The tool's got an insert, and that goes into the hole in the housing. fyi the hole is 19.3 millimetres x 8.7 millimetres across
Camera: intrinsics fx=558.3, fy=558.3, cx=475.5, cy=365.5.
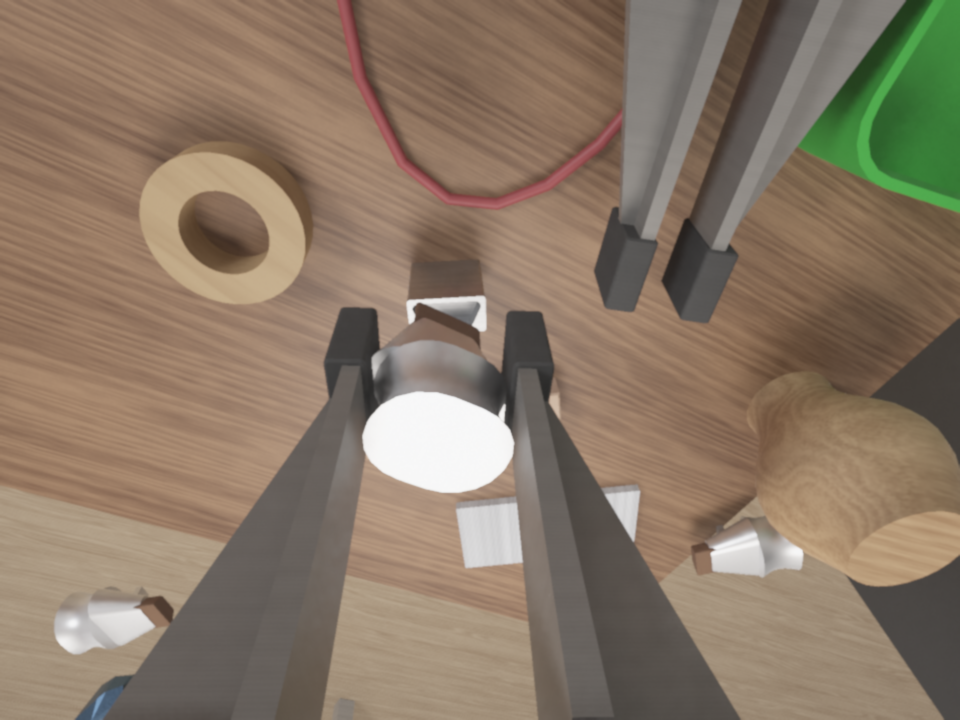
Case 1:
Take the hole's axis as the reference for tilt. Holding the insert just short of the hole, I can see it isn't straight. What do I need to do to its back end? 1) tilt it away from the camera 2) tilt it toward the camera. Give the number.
2

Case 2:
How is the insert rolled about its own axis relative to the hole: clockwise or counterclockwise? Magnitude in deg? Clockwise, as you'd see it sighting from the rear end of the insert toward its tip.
clockwise, 31°

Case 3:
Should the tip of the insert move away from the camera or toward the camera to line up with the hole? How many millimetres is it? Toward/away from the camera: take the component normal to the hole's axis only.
away, 8.9 mm

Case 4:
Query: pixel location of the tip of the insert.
(443, 324)

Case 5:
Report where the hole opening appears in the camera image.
(447, 316)

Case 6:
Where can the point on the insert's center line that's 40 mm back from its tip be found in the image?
(439, 442)

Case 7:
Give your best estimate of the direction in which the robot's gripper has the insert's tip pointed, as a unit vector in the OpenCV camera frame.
[-0.03, -0.61, 0.79]

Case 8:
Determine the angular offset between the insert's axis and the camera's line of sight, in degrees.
33°

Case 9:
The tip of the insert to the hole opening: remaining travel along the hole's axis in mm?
20.1 mm

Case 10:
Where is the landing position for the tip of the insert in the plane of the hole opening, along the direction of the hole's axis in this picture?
(443, 287)

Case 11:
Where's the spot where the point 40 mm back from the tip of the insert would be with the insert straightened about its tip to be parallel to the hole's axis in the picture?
(444, 434)

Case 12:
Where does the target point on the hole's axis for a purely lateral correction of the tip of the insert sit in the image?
(448, 355)
